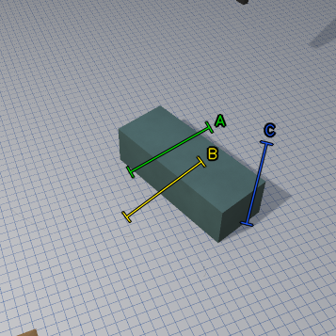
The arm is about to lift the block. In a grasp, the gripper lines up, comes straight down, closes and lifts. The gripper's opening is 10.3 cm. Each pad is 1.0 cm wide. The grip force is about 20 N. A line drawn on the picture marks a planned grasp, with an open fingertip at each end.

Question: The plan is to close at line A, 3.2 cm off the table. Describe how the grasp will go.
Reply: It's held firmly, and lifts cleanly.
